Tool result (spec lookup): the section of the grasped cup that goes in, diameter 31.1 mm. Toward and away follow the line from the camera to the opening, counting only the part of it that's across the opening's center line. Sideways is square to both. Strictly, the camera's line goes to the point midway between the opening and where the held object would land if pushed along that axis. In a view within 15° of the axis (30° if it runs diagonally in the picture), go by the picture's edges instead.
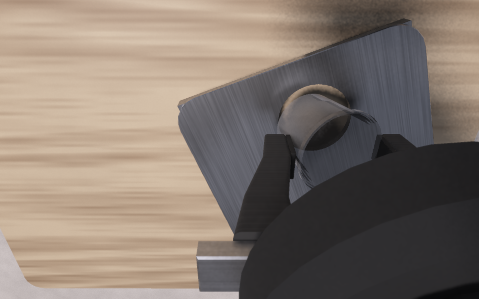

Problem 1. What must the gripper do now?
Tilt the grasped cup's back end 14° left and 9° to the near side, pivoting on its leading end. Shift the grasped cup 4 mm right and 3 mm to the far side. Then guide it straight in.

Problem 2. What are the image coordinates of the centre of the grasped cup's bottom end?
(306, 124)

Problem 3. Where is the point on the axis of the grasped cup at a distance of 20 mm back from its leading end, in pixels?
(328, 142)

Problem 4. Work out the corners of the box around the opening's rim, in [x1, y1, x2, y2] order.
[278, 84, 350, 150]

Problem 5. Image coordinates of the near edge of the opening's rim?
(299, 89)

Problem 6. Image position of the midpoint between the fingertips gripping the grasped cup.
(331, 146)

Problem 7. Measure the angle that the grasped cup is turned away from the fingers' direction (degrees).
17

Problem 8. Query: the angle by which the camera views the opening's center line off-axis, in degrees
27

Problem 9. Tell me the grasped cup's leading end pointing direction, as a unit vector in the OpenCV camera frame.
[-0.29, -0.48, 0.83]

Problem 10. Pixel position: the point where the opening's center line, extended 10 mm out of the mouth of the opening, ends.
(318, 127)

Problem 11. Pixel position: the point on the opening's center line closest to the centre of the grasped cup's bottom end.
(317, 125)

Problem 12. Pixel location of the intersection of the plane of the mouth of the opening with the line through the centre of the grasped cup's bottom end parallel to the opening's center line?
(303, 118)

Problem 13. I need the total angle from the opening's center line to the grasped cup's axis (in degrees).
17
